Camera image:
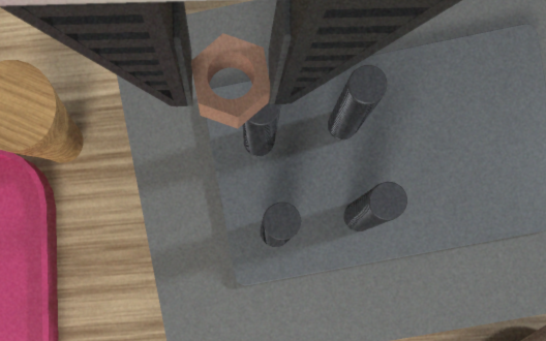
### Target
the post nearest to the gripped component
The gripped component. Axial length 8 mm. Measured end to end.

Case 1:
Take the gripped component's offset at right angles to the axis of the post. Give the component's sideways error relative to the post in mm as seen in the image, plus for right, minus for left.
-7.3 mm
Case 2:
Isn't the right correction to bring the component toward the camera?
Yes
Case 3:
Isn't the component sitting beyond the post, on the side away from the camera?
Yes
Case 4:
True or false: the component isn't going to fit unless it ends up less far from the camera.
True
